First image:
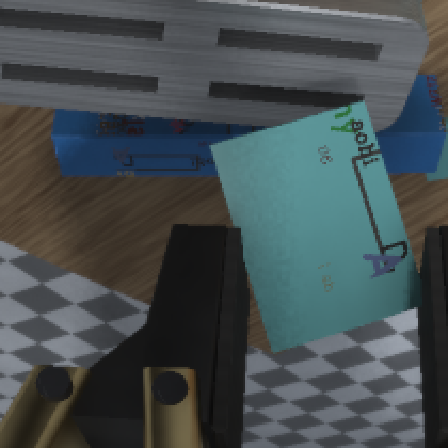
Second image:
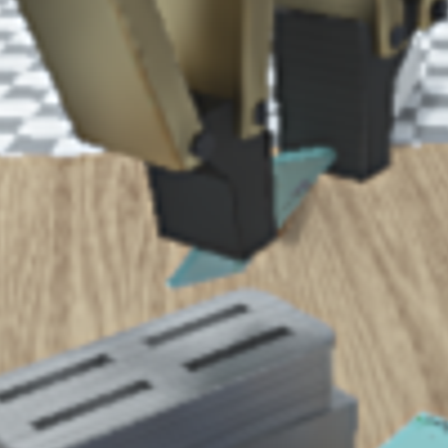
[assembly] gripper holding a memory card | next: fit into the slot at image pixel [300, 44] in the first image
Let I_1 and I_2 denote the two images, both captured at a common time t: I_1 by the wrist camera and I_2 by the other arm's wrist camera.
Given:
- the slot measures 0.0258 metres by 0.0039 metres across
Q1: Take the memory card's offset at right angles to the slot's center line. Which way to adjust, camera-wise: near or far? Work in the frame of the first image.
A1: Near.

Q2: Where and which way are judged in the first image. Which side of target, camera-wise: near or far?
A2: Far.

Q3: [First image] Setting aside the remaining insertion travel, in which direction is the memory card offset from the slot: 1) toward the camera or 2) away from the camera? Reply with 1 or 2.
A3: 2

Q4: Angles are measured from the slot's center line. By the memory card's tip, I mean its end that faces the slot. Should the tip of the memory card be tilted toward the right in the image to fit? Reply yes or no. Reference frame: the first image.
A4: yes

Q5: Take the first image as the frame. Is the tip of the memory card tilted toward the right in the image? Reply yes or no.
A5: no

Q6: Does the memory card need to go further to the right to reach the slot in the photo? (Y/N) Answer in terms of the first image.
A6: Y

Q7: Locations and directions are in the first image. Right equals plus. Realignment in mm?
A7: 3 mm

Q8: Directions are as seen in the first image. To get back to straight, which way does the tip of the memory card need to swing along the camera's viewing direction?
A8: Away from the camera

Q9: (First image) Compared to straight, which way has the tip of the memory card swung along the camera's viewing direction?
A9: Toward the camera
